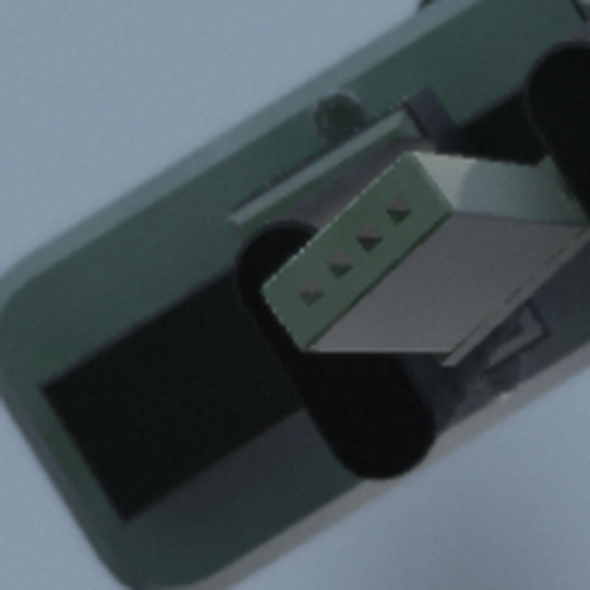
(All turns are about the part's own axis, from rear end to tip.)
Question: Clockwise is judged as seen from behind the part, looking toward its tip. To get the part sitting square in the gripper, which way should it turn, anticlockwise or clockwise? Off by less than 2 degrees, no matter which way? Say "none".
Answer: Anticlockwise

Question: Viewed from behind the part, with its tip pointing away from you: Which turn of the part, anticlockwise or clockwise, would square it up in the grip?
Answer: Anticlockwise

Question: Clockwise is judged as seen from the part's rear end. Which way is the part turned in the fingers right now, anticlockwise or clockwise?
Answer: Clockwise

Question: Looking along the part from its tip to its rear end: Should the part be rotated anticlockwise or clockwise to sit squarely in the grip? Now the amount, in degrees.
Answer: Clockwise, 8 degrees
